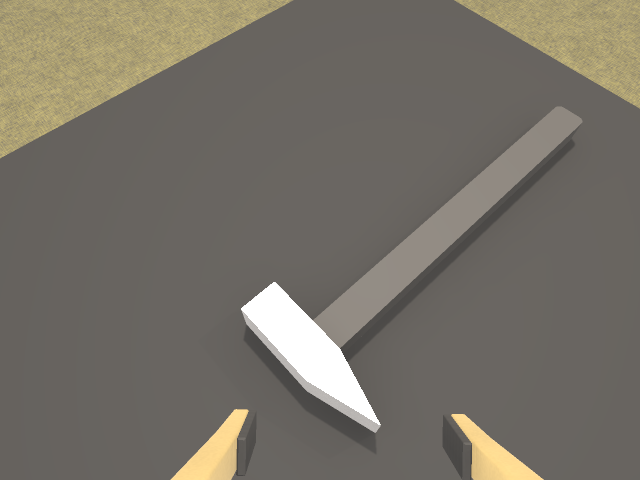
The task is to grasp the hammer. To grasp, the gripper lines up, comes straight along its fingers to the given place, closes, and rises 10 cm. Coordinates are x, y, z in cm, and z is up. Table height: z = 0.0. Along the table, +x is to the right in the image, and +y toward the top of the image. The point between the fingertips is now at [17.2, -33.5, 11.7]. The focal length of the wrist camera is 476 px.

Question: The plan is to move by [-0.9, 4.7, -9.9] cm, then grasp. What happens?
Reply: It's held firmly, and lifts cleanly.
